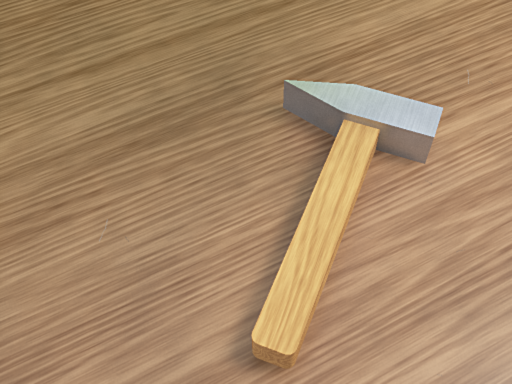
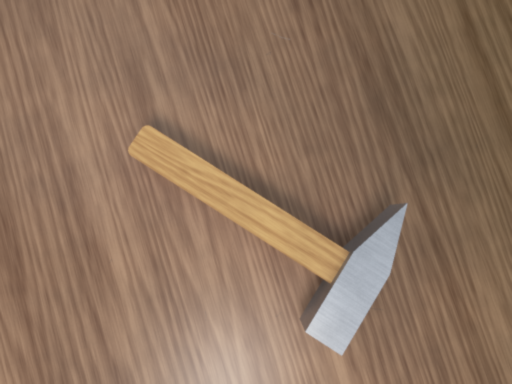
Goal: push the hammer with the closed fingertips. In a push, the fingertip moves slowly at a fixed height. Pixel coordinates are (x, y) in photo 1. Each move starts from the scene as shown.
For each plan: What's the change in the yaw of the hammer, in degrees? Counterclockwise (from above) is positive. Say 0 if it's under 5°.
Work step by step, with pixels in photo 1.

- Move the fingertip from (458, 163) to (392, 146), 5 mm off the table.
Center of mass: (367, 128)
Looking along the push, its line passes 3 mm left of the center of mass.
That leaves almost no lever to turn it.
Answer: 0

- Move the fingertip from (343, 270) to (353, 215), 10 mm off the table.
Center of mass: (367, 128)
Looking along the push, its line passes 2 mm right of the center of mass.
That leaves almost no lever to turn it.
Answer: 0

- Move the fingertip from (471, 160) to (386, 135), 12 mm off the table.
Center of mass: (367, 128)
Looking along the push, its line passes 2 mm left of the center of mass.
That leaves almost no lever to turn it.
Answer: 0
